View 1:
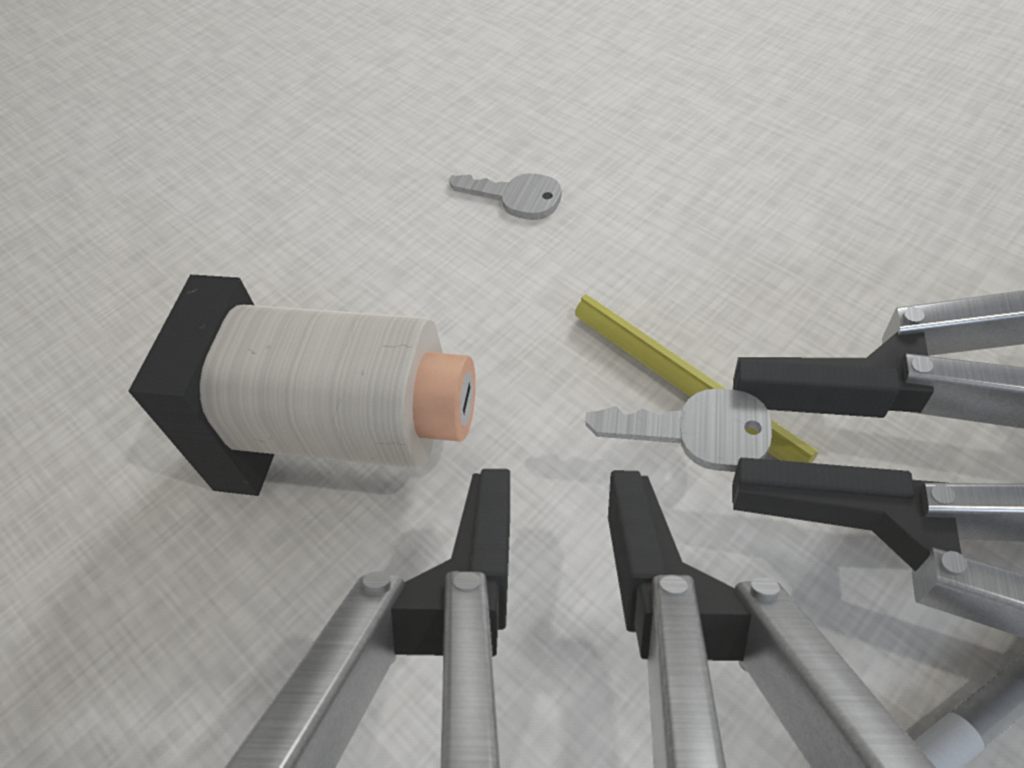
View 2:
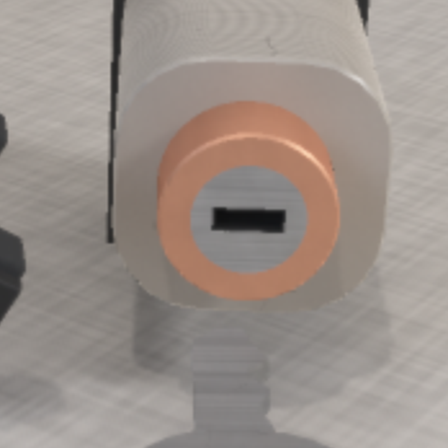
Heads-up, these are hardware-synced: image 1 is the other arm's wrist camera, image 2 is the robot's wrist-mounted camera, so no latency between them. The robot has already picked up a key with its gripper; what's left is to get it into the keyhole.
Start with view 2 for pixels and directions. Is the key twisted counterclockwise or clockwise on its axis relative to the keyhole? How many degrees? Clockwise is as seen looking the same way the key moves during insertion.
counterclockwise, 1°
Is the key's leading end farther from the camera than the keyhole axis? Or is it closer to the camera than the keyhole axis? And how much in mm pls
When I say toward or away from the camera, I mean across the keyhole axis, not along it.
closer, 0.6 mm
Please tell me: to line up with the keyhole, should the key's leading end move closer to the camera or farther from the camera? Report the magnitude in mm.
farther, 0.6 mm
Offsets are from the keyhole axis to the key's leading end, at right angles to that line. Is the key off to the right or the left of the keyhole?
It's off to the left.
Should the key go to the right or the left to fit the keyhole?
It should go to the right.
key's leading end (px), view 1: [585, 419]
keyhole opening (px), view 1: [466, 398]
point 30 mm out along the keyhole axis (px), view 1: [583, 408]
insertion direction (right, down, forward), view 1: [-0.98, -0.08, 0.16]
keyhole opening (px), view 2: [248, 220]
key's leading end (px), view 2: [230, 338]
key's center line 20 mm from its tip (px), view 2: [237, 431]
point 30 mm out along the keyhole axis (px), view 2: [259, 336]
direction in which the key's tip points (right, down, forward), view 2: [0.02, -0.41, 0.91]
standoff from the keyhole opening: 30.8 mm
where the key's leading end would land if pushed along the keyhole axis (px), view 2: [223, 217]
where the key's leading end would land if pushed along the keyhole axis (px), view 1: [464, 408]
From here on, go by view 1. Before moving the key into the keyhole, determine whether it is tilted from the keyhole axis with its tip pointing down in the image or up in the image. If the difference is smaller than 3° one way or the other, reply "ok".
ok
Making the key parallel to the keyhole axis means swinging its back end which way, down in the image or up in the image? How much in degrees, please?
down, 1°
